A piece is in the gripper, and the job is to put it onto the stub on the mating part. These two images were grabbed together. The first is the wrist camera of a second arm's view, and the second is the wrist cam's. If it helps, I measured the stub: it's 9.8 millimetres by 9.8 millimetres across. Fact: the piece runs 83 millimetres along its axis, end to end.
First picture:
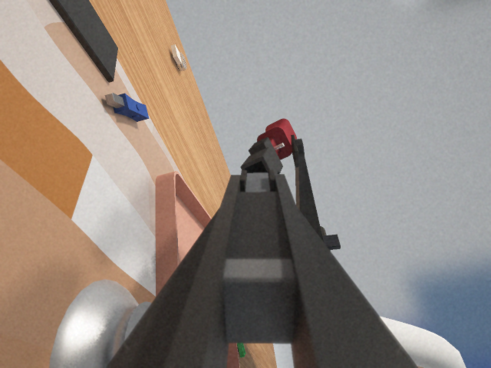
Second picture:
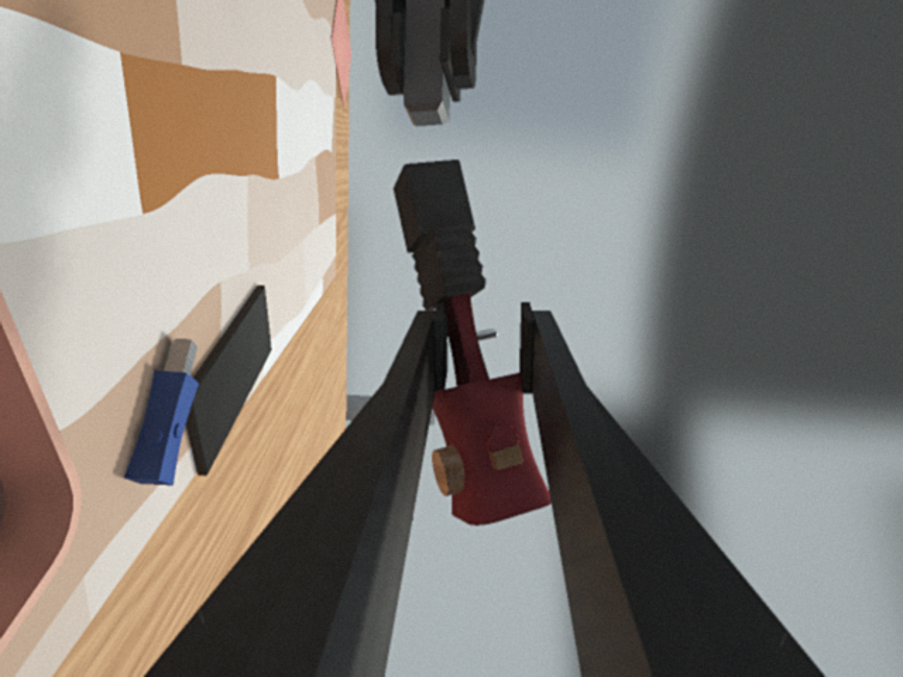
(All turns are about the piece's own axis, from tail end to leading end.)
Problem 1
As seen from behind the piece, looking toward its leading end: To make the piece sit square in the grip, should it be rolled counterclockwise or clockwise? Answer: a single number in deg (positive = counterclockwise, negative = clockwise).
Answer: 21
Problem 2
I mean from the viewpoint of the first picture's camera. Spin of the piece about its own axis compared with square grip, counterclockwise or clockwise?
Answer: Counterclockwise
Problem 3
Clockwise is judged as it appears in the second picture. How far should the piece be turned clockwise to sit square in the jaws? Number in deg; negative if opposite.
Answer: -21
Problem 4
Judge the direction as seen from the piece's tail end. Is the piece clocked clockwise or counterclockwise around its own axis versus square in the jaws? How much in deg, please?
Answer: Clockwise, 21 degrees
